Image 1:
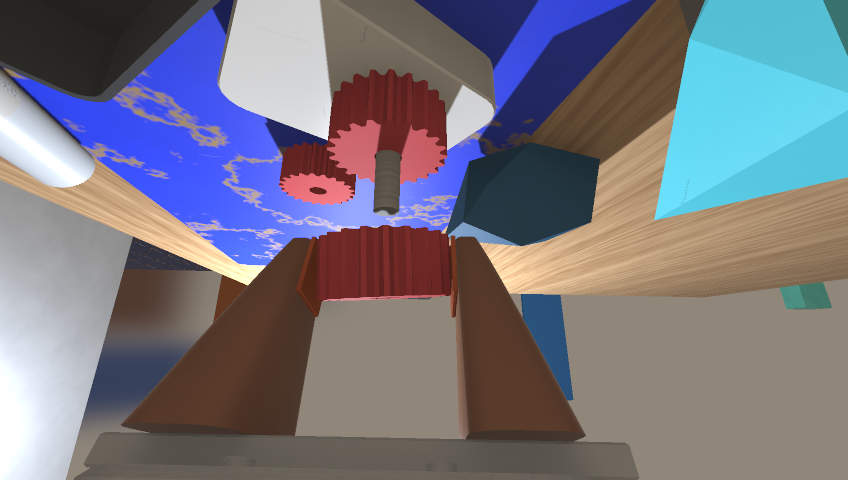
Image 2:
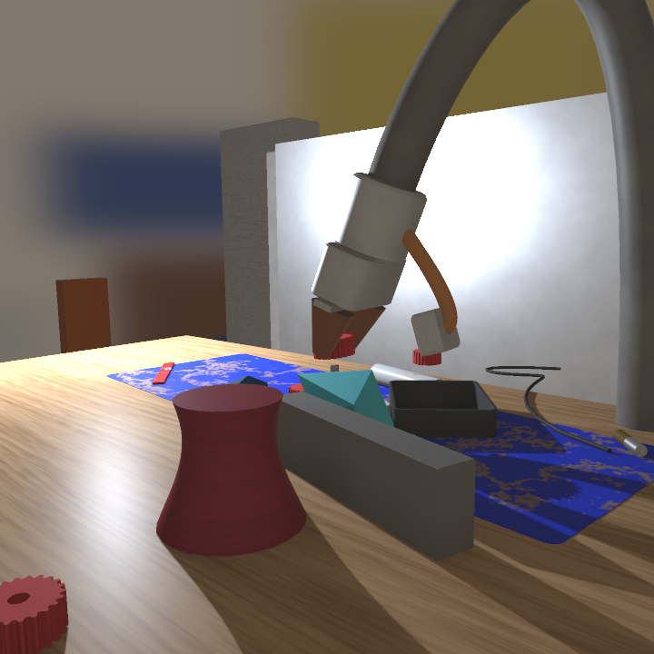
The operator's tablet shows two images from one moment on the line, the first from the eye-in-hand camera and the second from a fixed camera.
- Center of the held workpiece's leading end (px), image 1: (385, 240)
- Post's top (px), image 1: (386, 211)
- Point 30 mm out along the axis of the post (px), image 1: (383, 302)
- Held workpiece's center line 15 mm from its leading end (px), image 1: (385, 287)
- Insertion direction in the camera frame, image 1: [0.00, -0.96, 0.29]
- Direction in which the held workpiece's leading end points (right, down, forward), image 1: [-0.04, -0.98, 0.19]
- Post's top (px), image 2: (334, 365)
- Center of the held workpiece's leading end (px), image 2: (334, 355)
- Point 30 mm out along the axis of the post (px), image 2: (334, 335)
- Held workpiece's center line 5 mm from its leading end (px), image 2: (334, 350)
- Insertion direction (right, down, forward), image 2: [0.01, 0.99, 0.14]
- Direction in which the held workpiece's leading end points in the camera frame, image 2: [0.12, 0.99, 0.12]
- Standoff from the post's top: 10.1 mm
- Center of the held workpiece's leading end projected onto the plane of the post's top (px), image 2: (334, 365)
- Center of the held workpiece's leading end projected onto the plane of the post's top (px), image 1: (386, 211)
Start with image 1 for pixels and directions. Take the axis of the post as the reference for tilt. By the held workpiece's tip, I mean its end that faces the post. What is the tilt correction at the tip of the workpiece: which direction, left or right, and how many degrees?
Right, 3°
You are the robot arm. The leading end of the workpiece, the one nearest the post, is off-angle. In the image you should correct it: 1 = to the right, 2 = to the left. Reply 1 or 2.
1
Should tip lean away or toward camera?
away
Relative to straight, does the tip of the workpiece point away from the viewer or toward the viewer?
toward
